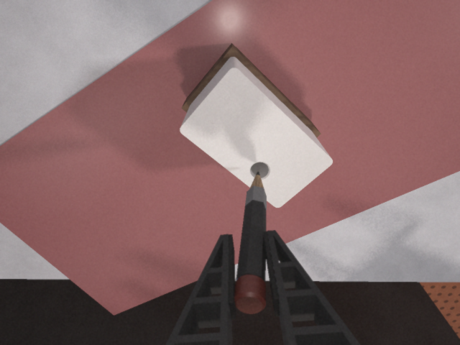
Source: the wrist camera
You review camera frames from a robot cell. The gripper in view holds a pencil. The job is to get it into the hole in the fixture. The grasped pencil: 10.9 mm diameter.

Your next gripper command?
Tilt the pencil's tail end 7° right, pivoting on its leading end. Shift the pencil 0.0010 m right and 0.0038 m away from the camera. Then guide it straight in.
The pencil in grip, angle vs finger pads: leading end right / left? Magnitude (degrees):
right, 7°
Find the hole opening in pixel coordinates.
(259, 171)
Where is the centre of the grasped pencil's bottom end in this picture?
(258, 172)
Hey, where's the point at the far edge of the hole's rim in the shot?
(261, 178)
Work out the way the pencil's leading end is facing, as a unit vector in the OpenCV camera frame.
[0.12, -0.49, 0.86]
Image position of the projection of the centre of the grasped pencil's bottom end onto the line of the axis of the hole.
(260, 177)
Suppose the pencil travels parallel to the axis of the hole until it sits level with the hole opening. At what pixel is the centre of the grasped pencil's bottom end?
(256, 166)
